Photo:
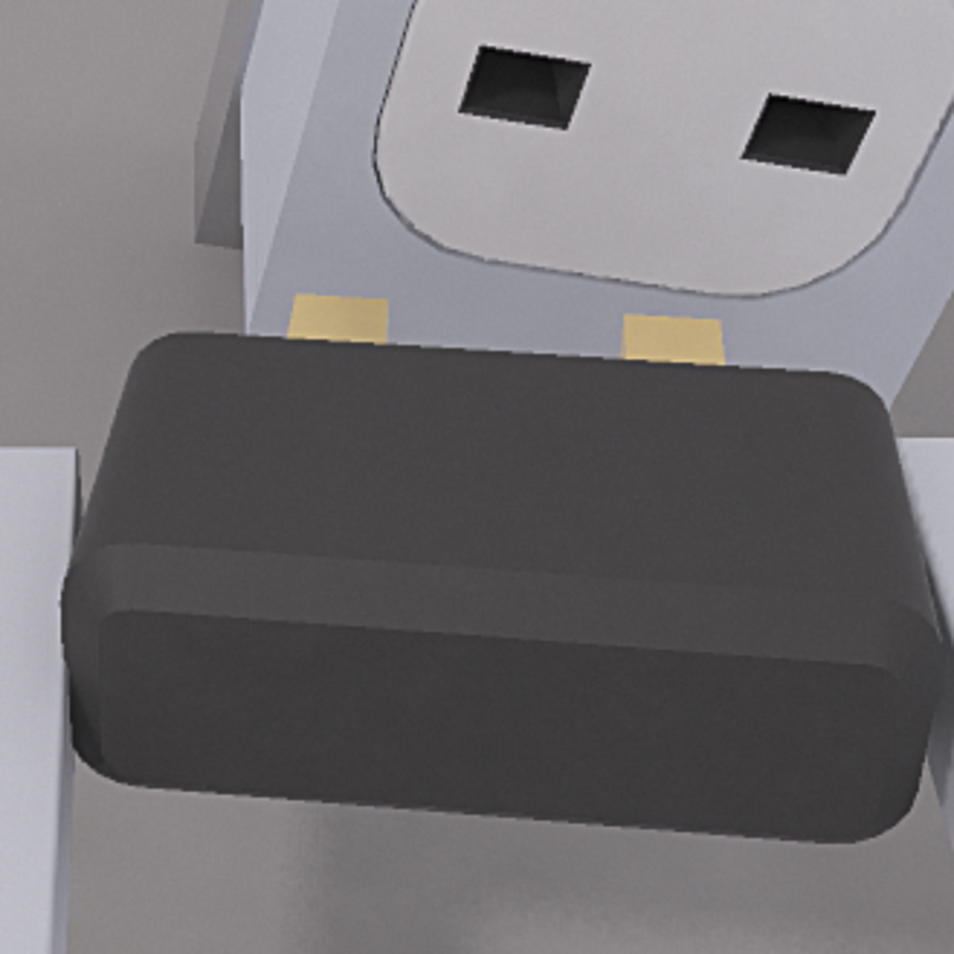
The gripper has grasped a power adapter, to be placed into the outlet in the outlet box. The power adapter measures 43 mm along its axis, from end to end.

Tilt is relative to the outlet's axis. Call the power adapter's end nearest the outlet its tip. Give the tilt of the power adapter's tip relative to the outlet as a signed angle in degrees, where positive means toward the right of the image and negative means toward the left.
+4°

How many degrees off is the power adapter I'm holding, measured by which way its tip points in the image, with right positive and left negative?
4°

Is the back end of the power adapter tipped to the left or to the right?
left

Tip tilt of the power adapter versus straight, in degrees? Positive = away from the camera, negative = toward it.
+13°

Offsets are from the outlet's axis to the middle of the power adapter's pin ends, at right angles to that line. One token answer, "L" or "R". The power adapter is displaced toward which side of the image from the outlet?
L

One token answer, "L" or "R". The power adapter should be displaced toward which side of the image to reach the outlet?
R

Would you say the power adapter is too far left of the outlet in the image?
Yes

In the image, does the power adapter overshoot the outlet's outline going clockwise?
No.

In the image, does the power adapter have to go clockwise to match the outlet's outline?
Yes.

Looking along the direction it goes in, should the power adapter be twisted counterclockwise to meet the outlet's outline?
No.
